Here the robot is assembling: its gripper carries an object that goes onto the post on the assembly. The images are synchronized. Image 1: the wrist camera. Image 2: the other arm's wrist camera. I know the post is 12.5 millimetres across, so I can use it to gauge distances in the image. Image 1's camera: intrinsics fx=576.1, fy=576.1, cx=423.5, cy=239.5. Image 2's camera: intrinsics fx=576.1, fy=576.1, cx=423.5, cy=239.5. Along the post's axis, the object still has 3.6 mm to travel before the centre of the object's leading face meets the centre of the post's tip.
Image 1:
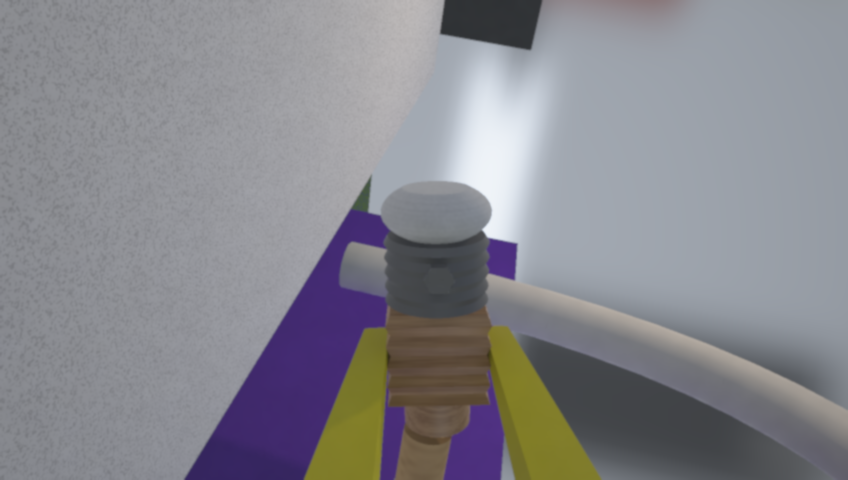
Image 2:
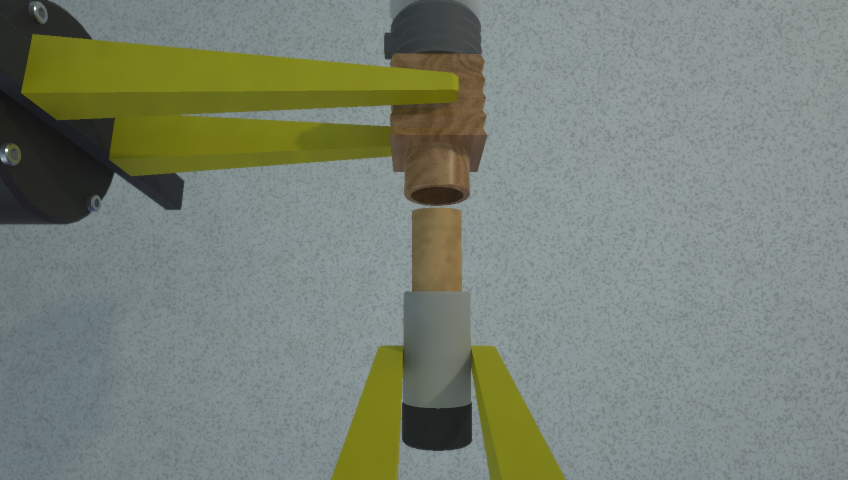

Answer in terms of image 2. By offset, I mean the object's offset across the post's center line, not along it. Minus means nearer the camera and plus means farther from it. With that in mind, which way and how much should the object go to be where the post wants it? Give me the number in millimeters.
+1.8 mm
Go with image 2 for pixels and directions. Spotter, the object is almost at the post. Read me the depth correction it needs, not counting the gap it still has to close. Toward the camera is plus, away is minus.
-1.8 mm
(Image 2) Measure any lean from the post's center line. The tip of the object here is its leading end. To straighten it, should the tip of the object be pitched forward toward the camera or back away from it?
The tip should be pitched back away from the camera.
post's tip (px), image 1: [428, 429]
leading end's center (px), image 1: [437, 418]
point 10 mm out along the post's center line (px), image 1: [434, 395]
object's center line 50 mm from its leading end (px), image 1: [436, 229]
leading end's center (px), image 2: [437, 195]
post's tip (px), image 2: [436, 211]
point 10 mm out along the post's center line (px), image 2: [436, 172]
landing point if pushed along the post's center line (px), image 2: [437, 210]
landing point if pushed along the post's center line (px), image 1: [434, 430]
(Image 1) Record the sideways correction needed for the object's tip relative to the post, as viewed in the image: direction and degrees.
Left, 10°
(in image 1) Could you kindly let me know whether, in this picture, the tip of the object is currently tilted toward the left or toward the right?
The tip is tilted toward the right.
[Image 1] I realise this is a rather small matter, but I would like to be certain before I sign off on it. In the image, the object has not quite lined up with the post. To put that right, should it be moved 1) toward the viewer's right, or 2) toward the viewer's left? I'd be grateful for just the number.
2
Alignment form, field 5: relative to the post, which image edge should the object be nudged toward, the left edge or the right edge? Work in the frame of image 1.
Left edge
